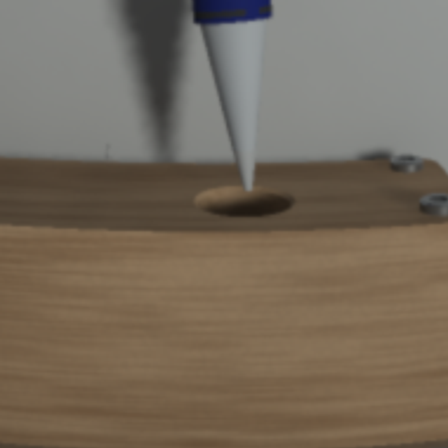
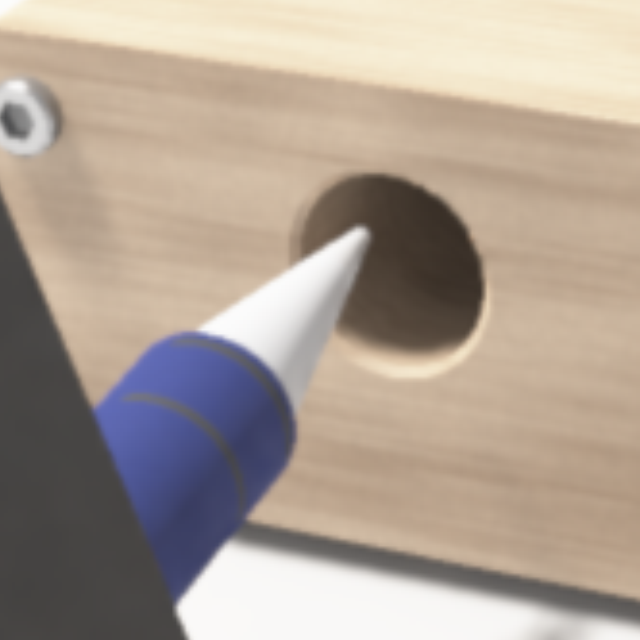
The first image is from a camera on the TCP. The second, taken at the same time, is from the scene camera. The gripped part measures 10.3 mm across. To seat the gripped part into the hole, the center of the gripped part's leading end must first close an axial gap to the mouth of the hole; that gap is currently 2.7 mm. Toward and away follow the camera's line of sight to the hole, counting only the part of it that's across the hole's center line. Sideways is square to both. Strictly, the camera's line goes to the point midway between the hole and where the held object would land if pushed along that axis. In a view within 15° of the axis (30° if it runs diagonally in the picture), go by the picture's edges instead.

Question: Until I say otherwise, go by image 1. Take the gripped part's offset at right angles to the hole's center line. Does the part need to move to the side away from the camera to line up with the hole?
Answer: Yes
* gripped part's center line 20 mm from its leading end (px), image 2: (233, 389)
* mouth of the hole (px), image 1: (244, 200)

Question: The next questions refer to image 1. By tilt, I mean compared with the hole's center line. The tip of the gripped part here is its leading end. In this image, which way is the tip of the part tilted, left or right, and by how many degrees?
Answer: Right, 5 degrees

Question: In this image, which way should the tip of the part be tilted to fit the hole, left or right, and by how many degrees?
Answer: Left, 5 degrees
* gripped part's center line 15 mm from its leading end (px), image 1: (238, 80)
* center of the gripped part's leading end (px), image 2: (361, 236)
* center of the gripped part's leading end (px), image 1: (248, 190)
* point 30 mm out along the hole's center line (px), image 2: (149, 480)

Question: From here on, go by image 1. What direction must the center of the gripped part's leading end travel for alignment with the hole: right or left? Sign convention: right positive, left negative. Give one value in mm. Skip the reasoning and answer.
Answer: -0.5
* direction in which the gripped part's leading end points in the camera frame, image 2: [0.37, -0.31, 0.87]
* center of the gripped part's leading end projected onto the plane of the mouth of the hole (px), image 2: (381, 219)
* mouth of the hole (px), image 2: (387, 273)
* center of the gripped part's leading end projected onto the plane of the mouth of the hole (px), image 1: (247, 209)

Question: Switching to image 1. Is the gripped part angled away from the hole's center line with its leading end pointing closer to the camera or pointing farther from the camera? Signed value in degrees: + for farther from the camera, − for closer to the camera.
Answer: -3

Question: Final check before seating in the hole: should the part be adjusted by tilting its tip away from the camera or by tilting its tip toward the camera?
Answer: It should be adjusted by tilting its tip 3° away from the camera.
